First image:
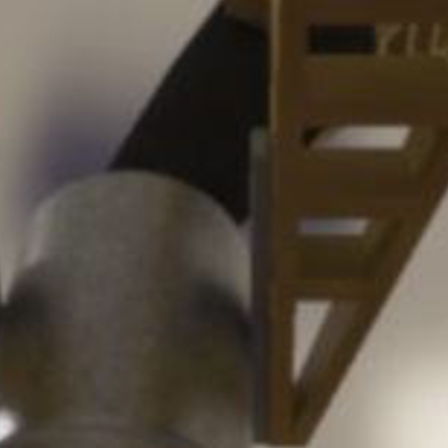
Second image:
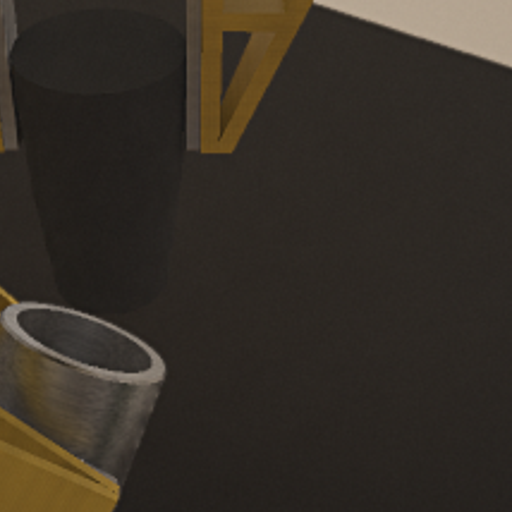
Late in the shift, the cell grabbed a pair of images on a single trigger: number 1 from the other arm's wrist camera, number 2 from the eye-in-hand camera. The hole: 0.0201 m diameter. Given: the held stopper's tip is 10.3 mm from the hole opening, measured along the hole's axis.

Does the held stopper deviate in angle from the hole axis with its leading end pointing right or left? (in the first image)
left
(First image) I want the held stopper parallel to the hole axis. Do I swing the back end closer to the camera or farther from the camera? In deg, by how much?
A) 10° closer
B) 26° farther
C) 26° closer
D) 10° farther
B
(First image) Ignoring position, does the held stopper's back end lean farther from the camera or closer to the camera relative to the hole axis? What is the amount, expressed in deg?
closer, 26°
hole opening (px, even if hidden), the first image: (134, 269)
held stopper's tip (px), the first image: (156, 219)
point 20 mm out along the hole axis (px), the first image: (146, 174)
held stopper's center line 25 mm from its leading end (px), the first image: (264, 75)
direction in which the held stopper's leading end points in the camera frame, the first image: [-0.50, 0.77, -0.40]
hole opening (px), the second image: (85, 339)
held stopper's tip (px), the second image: (112, 273)
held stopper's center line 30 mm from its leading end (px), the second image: (101, 87)
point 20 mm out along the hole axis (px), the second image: (136, 205)
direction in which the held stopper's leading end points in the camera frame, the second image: [-0.01, 0.84, 0.54]
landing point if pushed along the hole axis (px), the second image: (85, 343)
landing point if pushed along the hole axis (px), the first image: (151, 271)
